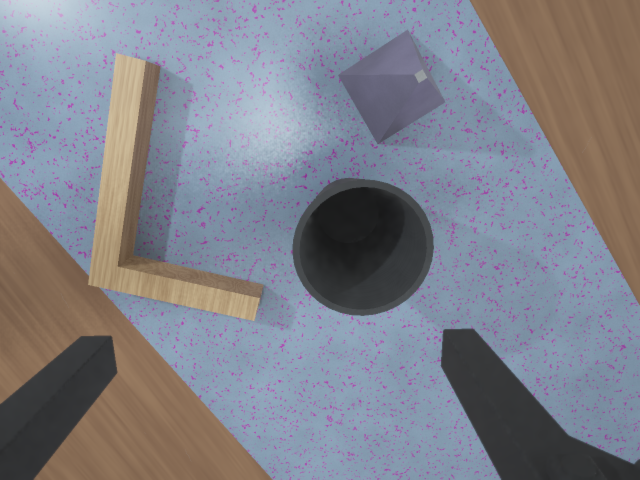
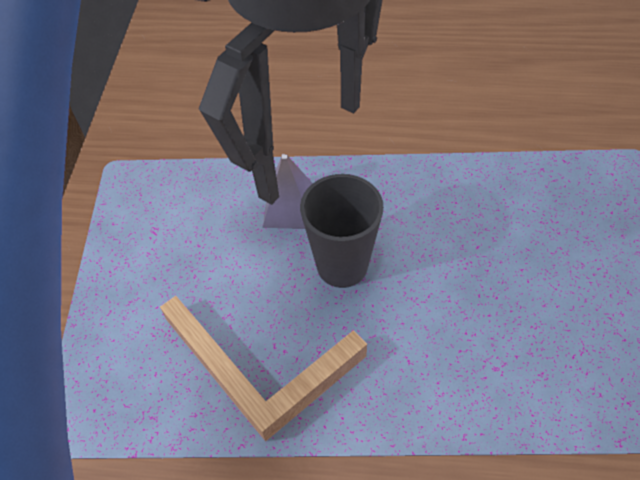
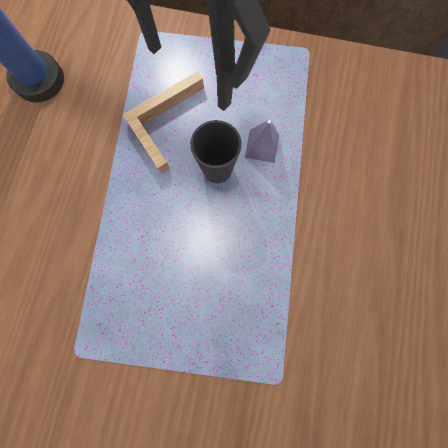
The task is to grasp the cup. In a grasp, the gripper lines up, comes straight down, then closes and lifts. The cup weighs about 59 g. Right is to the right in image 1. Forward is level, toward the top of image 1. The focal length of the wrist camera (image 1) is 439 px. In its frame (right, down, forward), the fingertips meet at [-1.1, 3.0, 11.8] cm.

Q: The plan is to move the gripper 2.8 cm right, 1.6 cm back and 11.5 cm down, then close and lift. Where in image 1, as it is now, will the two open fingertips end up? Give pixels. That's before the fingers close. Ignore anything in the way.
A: [265, 272] and [430, 269]

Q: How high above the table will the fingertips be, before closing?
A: 8.2 cm

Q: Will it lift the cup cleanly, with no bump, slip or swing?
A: Yes
